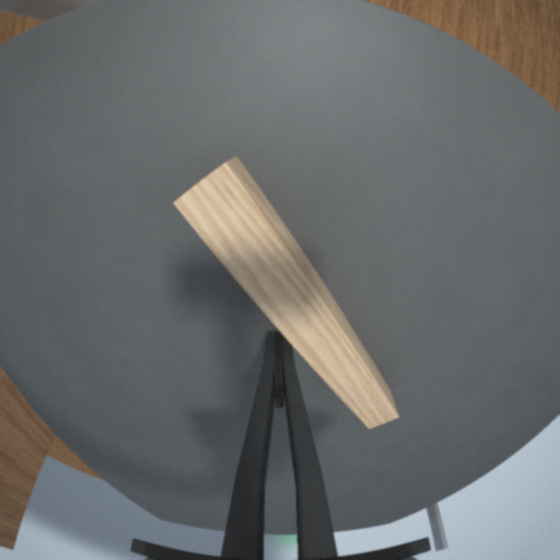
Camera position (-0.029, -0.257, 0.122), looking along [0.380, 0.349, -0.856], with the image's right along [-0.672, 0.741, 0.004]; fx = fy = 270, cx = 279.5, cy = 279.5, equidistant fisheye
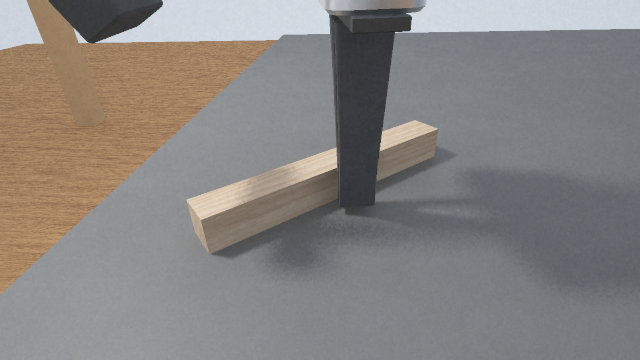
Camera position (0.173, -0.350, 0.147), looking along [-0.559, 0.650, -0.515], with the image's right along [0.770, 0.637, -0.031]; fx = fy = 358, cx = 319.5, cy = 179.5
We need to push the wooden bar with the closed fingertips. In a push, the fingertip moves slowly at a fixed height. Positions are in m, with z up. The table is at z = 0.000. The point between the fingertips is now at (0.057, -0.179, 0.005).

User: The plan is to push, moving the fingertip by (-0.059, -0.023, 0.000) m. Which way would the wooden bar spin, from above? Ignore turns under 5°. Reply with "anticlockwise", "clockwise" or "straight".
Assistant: clockwise
